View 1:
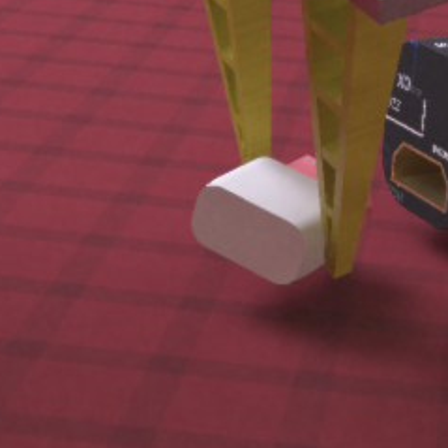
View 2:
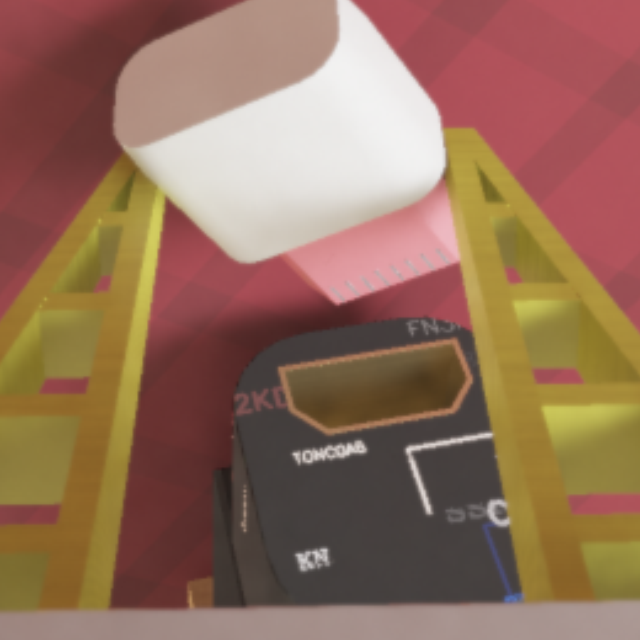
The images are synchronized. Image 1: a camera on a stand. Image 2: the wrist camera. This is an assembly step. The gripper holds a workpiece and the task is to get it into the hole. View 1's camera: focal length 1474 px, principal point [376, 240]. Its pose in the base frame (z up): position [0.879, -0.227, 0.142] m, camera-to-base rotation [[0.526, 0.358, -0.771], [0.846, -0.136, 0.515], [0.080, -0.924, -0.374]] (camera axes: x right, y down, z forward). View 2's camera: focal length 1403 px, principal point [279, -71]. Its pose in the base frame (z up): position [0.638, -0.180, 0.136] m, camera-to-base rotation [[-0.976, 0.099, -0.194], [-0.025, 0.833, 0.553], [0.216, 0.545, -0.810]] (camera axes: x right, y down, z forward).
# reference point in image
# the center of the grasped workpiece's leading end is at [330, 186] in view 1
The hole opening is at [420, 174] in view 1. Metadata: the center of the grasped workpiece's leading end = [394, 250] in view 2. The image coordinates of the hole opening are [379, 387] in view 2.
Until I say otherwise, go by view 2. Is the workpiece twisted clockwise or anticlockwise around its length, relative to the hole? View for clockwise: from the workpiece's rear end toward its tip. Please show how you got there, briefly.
Across its tip, its midline runs from [310, 280] to [481, 218]
Matched to the hole, that would run from [313, 297] to [475, 202]
So it's rolled about 13° clockwise
Answer: clockwise
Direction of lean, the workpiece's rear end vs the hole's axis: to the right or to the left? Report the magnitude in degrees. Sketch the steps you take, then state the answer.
Tip at [394, 250]
30 mm back along its center line: [271, 113]
If it were straight, that would be at [413, 60]
The difference has a component of 134.6 px to the left
At about 9.01 px/mm, that's 134.6 / 9.01 = 14.9 mm
Its rear end leans asin(14.9 / 30) = 30° that way, so its tip points to the right
Answer: 30° left
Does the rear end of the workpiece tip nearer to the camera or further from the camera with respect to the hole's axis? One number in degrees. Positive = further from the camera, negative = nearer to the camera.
-14
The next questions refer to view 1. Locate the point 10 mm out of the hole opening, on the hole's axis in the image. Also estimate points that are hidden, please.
[386, 179]
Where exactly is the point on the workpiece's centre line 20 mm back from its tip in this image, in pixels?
[291, 209]
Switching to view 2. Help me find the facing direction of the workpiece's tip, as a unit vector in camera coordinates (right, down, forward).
[0.50, 0.64, 0.59]
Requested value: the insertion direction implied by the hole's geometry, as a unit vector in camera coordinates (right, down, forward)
[-0.03, 0.83, 0.55]
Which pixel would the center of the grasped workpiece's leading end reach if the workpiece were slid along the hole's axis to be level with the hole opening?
[380, 386]
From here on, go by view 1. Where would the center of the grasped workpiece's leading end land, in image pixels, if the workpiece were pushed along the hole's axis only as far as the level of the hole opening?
[419, 174]
